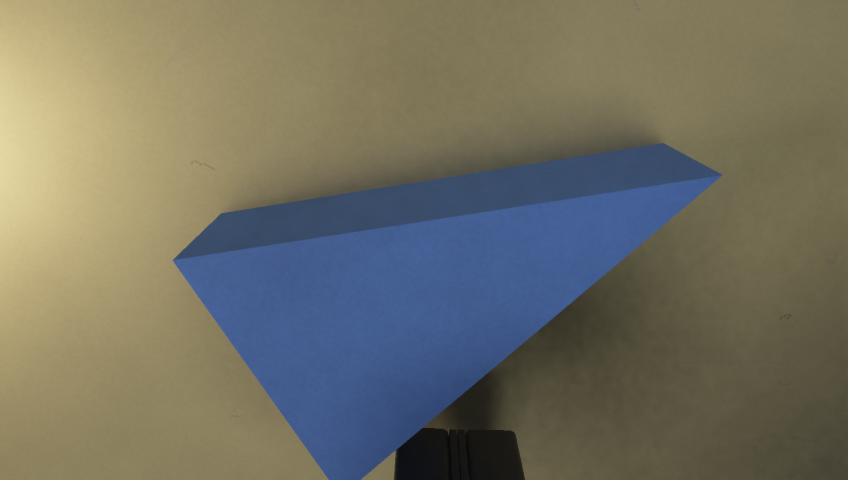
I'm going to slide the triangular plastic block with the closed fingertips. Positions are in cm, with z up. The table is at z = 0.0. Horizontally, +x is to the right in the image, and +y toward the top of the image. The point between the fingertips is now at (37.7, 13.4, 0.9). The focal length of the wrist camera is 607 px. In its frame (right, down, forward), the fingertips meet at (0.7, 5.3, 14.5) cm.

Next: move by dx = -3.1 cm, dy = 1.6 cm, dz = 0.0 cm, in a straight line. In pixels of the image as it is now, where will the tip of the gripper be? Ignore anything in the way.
(321, 405)

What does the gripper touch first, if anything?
The triangular plastic block

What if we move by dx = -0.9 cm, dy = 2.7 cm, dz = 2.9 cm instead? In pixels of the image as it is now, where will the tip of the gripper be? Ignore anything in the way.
(412, 450)
